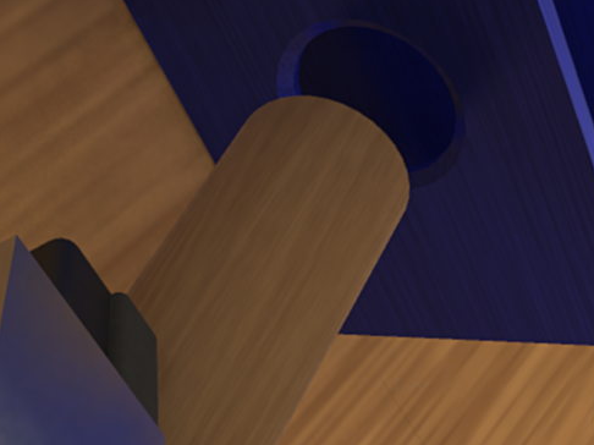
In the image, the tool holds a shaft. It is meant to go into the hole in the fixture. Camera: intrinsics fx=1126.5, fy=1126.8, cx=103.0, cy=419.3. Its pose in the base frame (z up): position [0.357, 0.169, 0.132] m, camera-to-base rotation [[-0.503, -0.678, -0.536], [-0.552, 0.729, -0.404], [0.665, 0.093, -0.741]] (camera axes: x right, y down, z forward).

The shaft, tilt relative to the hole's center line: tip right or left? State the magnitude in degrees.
3 degrees left
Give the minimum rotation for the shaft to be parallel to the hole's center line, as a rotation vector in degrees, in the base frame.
[-6, 0, 0]
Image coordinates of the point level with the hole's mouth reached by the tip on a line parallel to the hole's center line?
[367, 109]
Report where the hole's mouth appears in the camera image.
[367, 109]
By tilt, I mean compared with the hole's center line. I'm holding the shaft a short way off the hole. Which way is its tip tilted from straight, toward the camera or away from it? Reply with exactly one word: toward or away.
away
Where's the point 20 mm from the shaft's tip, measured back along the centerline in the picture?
[266, 260]
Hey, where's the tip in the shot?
[326, 164]
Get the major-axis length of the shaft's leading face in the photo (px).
151
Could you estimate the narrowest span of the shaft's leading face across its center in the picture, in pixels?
113
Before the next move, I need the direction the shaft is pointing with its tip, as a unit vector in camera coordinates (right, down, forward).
[0.48, -0.73, 0.49]
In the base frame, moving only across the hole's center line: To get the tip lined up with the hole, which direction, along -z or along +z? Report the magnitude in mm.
0 mm
